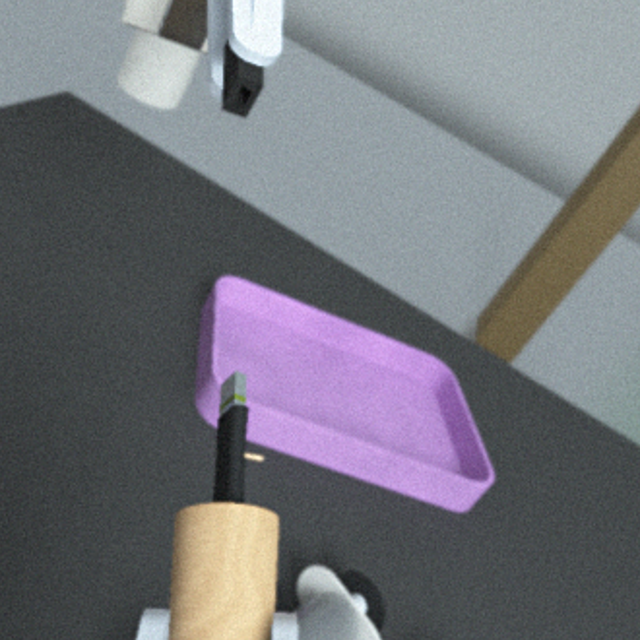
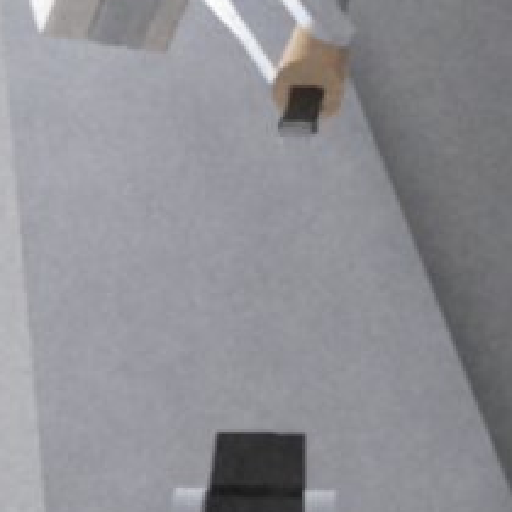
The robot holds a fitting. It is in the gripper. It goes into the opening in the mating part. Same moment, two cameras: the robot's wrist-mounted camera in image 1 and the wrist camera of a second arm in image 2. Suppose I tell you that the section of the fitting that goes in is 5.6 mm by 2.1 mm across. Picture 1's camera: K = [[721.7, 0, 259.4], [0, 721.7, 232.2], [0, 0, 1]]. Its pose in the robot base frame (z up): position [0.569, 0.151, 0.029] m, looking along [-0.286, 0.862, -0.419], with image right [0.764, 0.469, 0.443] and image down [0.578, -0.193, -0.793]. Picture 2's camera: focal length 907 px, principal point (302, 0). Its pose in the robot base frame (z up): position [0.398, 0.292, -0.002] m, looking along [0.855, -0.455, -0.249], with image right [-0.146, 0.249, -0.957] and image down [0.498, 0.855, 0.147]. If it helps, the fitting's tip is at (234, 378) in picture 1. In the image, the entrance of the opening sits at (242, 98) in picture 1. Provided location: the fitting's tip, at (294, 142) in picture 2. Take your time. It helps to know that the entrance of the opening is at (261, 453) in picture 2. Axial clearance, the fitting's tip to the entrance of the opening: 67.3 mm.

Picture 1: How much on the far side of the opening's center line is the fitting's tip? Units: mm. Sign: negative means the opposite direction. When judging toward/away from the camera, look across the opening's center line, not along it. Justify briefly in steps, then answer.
Picture 1: leading end at (234, 378), opening at (242, 98)
Picture 2: leading end at (294, 142), opening at (261, 453)
Let g be the gap along the axis, d the offset away from picture 1's camera, and s the offset to the right in picture 1
s ≈ -0.6 mm
In picture 1 it looks 42.0 mm out along the axis: 0.61 g + 0.8 d = 42.0
In picture 2 it looks 49.2 mm out along the axis: 0.73 g - 0.22 d - 0.65 s = 49.2
Solving: g = 67.2 mm, d = 1.2 mm
Answer: 1.2
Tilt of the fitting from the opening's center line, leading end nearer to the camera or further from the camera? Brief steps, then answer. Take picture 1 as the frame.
If it were straight, the fitting would be seen about 59° from end-on
It's seen about 64° from end-on
Its rear end leans 64 - 59 = 5° further from the camera, so its leading end points nearer to the camera
Answer: Nearer
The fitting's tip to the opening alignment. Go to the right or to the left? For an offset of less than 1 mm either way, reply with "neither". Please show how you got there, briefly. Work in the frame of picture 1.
Leading end at (234, 378), opening at (242, 98)
Gap along the axis ≈ 67.3 mm
Pushed straight in, it lands at (239, 103)
Its miss has a component of 2.7 px to the left
Scale that way ≈ 4.68 px/mm
Offset = 2.7 / 4.68 = 0.6 mm
Answer: neither
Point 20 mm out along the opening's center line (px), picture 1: (241, 161)
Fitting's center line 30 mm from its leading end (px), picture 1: (222, 596)
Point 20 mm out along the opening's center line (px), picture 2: (271, 325)
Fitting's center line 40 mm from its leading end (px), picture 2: (316, 52)
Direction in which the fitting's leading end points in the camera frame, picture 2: [-0.12, 0.34, -0.93]
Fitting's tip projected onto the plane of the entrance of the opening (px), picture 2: (275, 453)
